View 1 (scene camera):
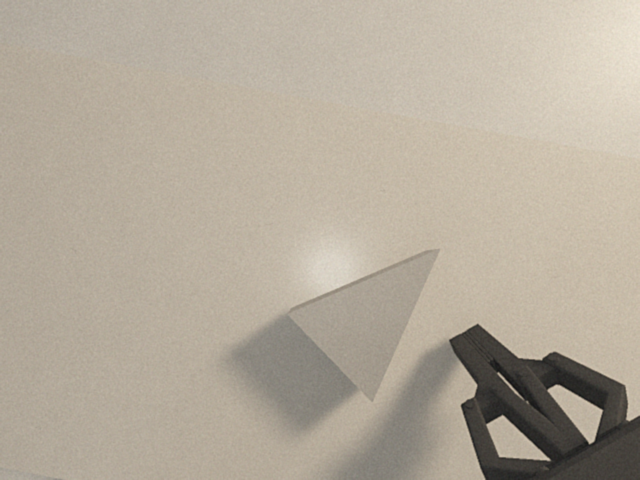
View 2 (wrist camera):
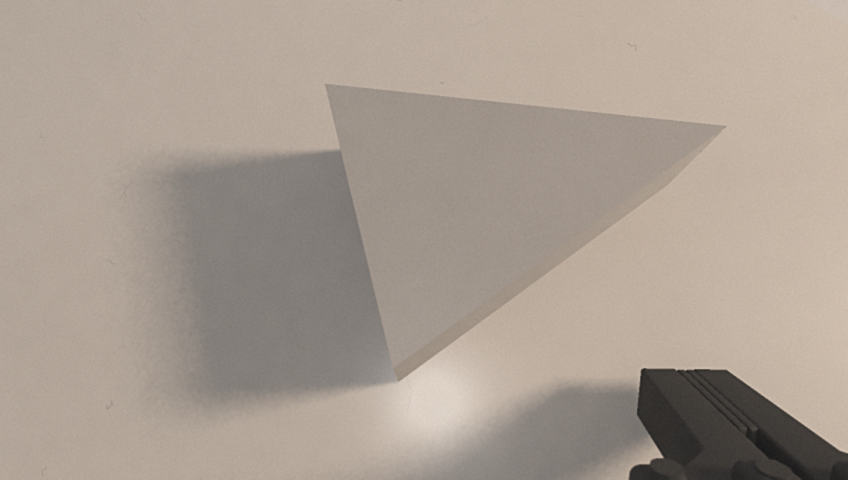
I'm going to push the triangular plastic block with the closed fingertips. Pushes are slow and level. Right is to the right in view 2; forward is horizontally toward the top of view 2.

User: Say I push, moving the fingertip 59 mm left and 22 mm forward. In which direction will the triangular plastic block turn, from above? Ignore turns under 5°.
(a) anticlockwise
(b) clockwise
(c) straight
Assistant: b
